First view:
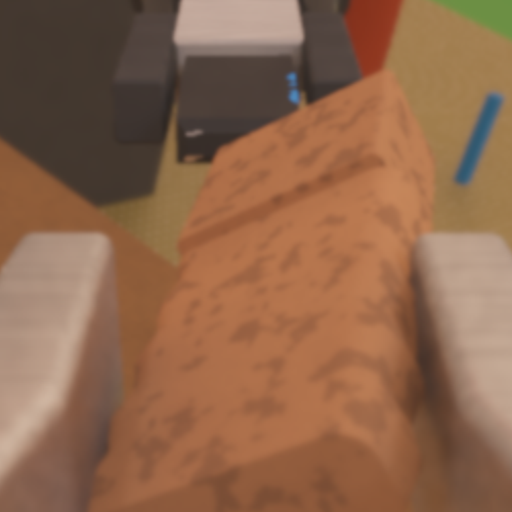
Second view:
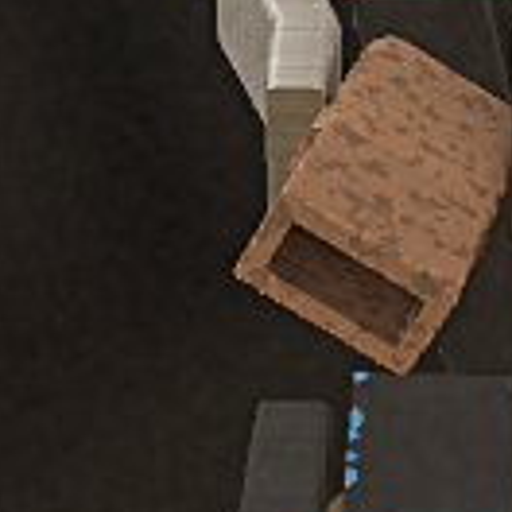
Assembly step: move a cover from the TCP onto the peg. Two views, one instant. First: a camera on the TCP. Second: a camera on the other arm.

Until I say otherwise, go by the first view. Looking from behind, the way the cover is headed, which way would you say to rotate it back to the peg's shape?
Clockwise.

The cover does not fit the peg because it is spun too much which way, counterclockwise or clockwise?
counterclockwise

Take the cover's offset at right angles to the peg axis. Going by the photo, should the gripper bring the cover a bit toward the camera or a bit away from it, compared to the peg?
A bit away from the camera, 3 mm.

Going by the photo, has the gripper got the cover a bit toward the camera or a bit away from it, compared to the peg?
A bit toward the camera, 3 mm.

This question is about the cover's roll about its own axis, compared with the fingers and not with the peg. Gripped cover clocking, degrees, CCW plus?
+29°

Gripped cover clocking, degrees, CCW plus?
+29°

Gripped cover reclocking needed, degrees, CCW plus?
-29°

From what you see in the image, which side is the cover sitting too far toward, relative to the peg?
The right

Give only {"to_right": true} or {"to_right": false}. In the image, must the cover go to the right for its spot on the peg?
{"to_right": false}

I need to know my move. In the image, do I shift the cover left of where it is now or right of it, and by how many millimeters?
Left of it, 11 mm

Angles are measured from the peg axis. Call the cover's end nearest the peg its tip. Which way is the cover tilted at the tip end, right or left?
Right

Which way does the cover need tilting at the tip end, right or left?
Left

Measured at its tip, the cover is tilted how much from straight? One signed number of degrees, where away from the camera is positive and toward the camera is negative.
-3°

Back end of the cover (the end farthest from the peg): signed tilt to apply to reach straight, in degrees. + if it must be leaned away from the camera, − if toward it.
-3°
